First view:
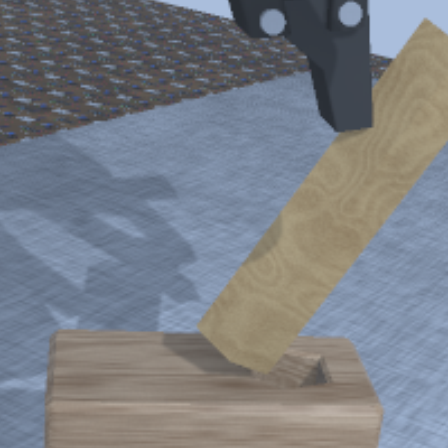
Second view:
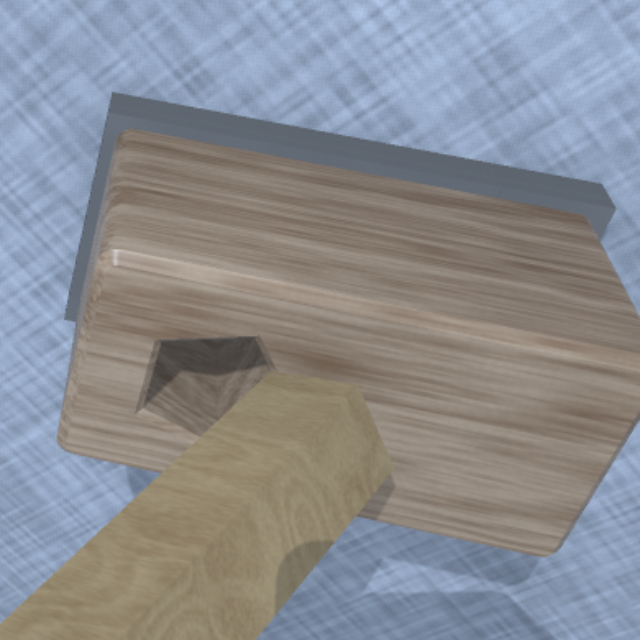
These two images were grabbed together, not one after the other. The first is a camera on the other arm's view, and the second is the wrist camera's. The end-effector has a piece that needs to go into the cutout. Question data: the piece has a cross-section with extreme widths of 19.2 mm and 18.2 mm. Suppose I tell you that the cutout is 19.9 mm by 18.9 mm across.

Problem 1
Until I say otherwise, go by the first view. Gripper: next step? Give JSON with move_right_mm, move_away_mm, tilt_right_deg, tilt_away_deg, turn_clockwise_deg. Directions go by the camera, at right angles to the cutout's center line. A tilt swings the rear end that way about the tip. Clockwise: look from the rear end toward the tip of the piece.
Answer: {"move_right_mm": 13.0, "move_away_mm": 4.6, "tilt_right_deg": -30, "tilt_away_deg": -7, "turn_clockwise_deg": 6}
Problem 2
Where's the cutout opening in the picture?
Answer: [288, 367]
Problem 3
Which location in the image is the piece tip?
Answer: [232, 346]
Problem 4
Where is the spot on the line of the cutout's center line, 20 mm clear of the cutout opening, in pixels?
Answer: [297, 288]
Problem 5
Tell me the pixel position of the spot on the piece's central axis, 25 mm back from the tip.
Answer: [298, 259]
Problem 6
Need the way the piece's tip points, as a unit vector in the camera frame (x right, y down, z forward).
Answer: [-0.61, 0.76, 0.23]
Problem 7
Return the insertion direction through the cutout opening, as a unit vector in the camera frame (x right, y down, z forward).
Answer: [-0.14, 0.89, 0.44]
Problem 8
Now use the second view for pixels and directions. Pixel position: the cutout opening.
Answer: [212, 393]
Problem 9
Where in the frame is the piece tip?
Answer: [320, 432]
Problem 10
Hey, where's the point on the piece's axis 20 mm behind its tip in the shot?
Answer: [245, 512]
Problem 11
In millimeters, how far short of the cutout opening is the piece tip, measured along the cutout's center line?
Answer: 6.2 mm
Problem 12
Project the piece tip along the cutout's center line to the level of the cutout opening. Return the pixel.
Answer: [316, 402]
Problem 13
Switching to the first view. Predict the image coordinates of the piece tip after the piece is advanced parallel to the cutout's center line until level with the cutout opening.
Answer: [230, 370]
